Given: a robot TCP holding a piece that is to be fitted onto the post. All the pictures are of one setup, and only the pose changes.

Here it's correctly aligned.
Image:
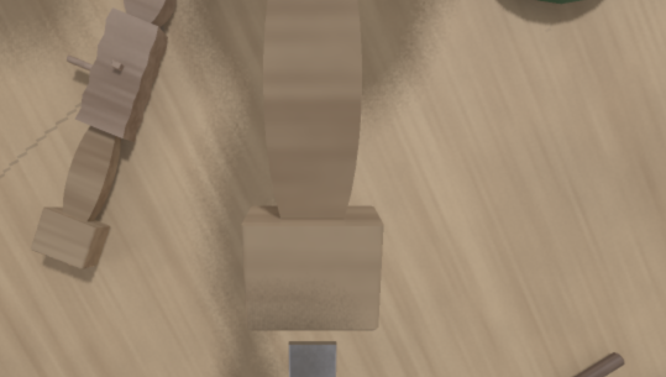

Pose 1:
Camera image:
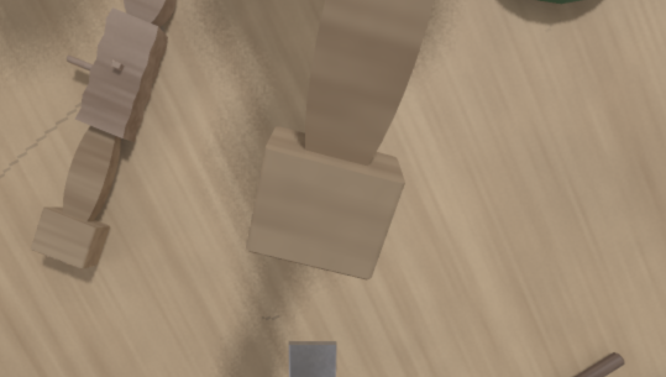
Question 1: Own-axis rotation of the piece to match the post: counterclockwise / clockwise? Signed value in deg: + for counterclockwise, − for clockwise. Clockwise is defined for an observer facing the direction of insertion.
2
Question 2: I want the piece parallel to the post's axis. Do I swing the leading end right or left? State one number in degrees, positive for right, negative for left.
14
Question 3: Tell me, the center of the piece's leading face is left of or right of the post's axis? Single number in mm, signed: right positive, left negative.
-0.2
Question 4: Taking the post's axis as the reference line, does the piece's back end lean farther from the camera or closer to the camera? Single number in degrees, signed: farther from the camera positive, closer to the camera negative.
-10
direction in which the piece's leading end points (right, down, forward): [-0.24, 0.84, 0.49]

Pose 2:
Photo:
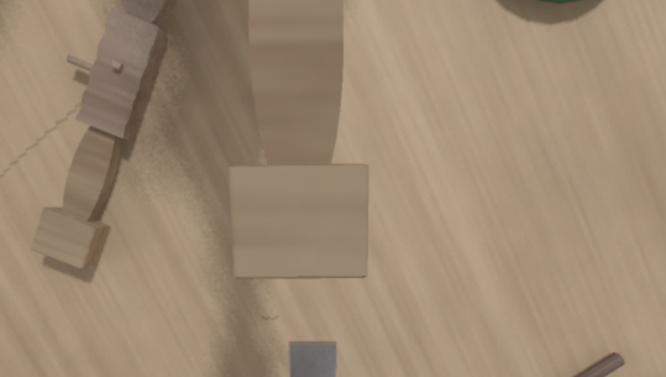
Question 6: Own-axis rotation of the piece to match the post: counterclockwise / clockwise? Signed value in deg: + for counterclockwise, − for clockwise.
1
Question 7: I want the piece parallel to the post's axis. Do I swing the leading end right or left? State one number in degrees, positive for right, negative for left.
-1
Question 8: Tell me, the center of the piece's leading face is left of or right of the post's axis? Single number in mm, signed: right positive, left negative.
-1.2
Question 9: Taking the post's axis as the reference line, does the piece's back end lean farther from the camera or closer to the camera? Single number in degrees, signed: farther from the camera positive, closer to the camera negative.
7
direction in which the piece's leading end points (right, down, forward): [0.01, 0.97, 0.23]

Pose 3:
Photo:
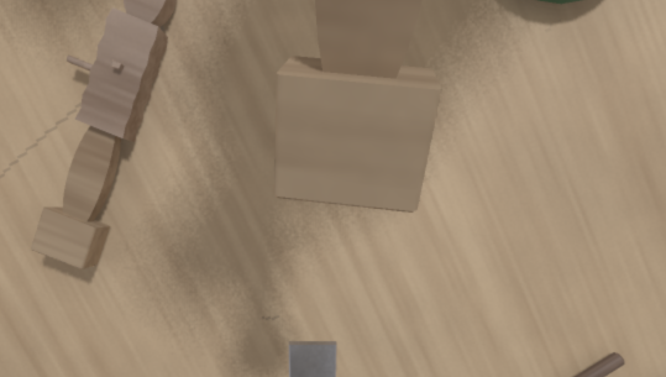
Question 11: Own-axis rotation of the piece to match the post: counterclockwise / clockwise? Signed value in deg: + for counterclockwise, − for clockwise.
6
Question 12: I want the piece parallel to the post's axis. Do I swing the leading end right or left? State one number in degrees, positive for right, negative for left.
4
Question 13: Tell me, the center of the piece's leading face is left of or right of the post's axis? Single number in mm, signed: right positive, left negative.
3.7
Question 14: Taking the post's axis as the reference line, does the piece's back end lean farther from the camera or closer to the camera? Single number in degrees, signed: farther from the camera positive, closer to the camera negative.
-13
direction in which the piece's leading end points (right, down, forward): [-0.07, 0.83, 0.55]

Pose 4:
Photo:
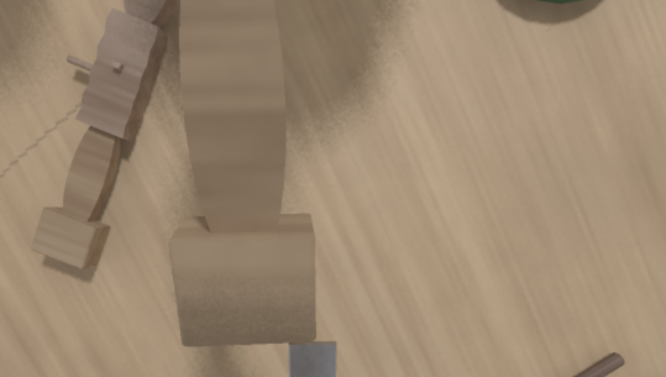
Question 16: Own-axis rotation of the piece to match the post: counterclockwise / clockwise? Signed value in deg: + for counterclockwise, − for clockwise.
-3
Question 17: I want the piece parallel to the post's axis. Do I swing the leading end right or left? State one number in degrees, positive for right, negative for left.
-1
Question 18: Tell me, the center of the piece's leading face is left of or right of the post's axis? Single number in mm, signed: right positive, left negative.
-7.1
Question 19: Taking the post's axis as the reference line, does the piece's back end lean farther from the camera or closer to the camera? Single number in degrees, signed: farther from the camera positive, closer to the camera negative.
-2
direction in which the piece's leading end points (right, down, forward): [0.01, 0.92, 0.38]

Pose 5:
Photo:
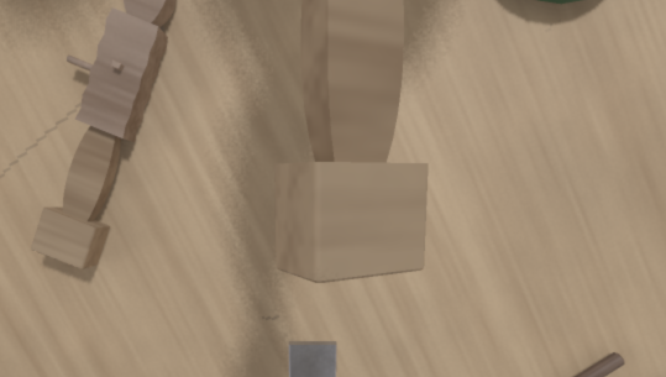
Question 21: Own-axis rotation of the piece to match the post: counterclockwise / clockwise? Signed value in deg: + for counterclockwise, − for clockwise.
-30
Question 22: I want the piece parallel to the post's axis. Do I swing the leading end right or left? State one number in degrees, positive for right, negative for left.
-1
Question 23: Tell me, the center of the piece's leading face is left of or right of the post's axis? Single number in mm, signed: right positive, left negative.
4.2
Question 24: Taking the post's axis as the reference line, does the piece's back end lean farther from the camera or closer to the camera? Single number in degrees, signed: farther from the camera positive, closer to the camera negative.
9
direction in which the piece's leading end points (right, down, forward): [0.00, 0.98, 0.19]

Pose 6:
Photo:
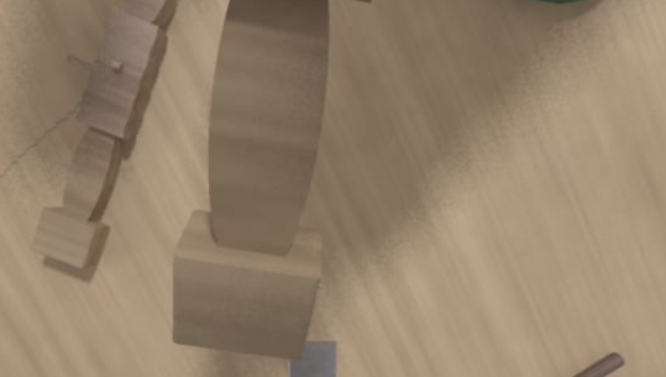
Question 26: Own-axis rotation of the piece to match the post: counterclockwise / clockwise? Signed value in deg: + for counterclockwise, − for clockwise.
0
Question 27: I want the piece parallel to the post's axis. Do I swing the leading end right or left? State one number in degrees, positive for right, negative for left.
9
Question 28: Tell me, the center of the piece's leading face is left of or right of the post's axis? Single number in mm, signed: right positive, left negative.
-8.1
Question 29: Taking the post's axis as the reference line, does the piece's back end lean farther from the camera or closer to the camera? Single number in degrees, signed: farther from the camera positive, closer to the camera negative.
-16
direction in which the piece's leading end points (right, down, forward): [-0.17, 0.80, 0.57]
